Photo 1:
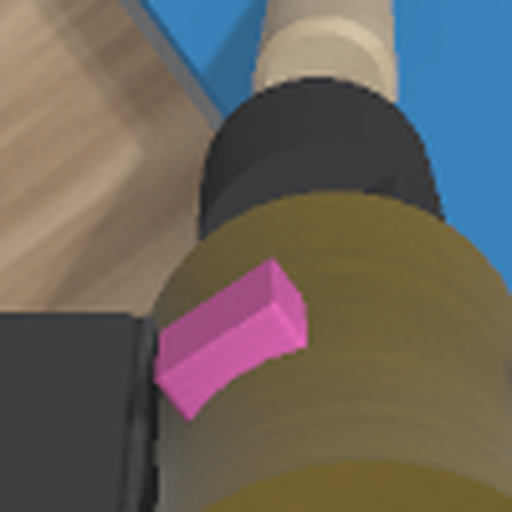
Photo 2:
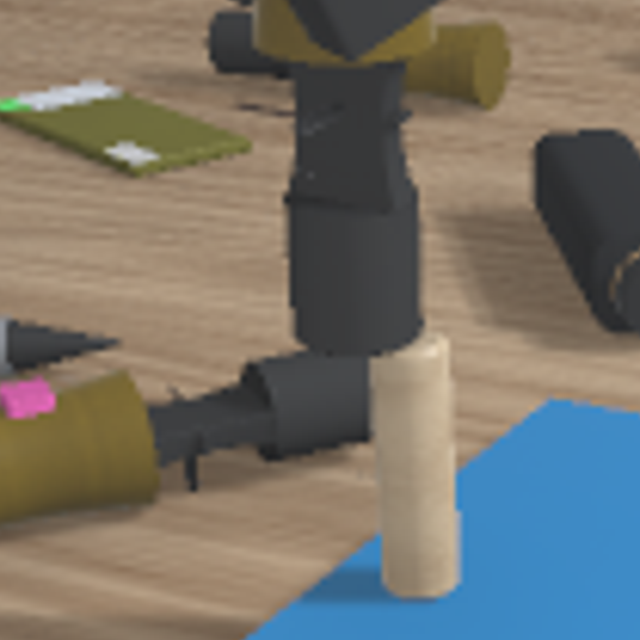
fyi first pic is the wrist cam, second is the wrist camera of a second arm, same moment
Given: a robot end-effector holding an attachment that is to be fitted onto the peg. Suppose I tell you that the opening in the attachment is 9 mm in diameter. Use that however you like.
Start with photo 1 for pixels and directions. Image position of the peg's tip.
(324, 90)
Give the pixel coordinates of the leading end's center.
(316, 187)
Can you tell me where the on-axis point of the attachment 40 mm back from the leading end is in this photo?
(340, 444)
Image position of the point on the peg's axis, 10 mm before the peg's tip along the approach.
(322, 132)
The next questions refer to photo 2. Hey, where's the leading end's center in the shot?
(358, 332)
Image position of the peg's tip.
(408, 338)
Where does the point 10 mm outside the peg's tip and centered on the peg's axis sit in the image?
(403, 251)
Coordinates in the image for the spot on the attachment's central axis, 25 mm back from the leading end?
(347, 106)
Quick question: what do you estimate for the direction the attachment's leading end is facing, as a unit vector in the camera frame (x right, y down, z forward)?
[-0.03, 0.89, 0.45]
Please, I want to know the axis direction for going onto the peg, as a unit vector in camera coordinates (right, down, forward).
[0.00, 0.91, 0.42]
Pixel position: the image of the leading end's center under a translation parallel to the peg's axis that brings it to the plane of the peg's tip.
(359, 347)
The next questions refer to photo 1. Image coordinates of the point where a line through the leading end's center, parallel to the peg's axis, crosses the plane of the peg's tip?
(317, 179)
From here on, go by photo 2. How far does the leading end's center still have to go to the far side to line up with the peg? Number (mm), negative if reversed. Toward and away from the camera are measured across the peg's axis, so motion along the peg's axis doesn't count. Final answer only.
+1.8
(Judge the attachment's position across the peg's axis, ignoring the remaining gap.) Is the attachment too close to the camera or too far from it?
Too close
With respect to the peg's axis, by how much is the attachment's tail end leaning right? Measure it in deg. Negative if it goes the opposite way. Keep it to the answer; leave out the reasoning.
+1.0
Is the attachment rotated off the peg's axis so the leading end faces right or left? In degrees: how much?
Left, 1.0°
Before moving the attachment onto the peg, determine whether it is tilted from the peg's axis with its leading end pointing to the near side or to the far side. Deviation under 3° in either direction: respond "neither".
neither
